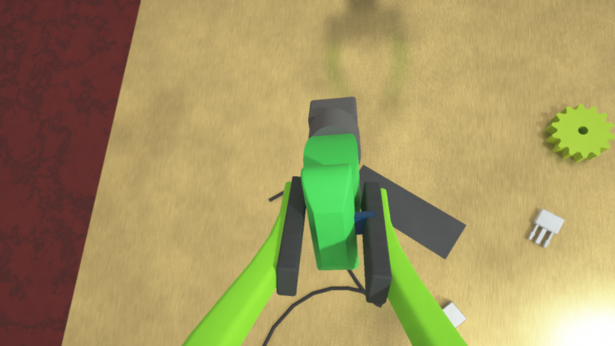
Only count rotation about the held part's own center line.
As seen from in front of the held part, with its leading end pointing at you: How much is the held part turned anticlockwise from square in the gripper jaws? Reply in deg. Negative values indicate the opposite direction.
-10
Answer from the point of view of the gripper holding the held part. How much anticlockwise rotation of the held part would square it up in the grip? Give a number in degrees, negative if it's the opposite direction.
-10
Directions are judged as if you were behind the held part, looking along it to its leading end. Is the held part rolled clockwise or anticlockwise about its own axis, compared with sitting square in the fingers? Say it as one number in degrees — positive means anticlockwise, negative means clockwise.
10
